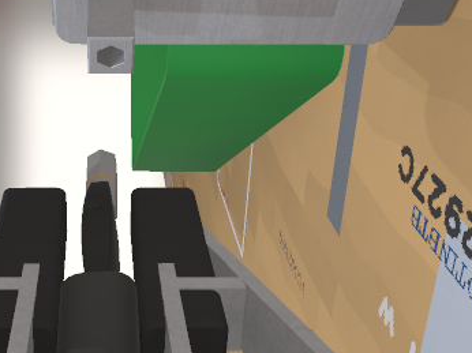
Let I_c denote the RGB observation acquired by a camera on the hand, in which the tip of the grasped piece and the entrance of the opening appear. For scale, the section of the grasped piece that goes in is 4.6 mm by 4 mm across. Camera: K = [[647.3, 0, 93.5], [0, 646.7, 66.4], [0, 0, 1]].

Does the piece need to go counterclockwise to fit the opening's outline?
No
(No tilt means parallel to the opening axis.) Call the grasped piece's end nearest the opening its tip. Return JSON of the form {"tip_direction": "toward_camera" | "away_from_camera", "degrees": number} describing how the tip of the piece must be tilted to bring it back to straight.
{"tip_direction": "toward_camera", "degrees": 12.0}
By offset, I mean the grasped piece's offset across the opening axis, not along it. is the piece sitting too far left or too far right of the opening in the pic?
too far left
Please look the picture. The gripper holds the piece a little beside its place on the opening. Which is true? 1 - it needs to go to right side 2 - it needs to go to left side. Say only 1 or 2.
1
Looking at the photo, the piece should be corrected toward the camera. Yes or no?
No
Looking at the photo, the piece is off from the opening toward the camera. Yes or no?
Yes
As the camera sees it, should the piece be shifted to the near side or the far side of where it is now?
the far side
